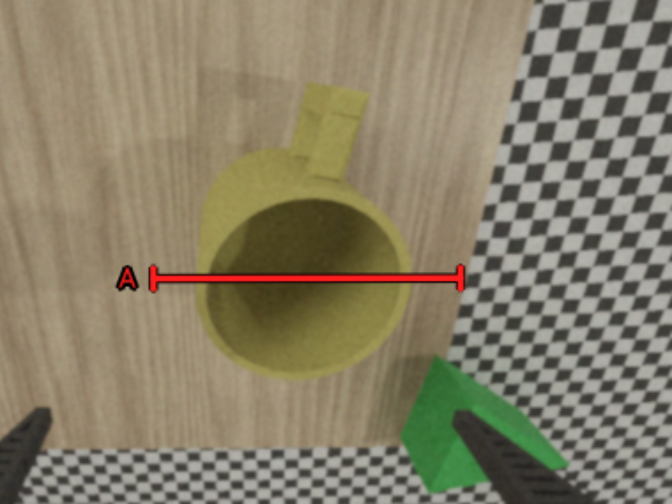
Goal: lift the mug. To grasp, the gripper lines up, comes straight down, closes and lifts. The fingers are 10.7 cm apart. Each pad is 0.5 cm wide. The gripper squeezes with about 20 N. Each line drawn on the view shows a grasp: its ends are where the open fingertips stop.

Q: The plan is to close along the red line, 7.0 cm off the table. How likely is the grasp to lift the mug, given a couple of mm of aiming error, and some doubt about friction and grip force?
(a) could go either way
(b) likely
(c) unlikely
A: b
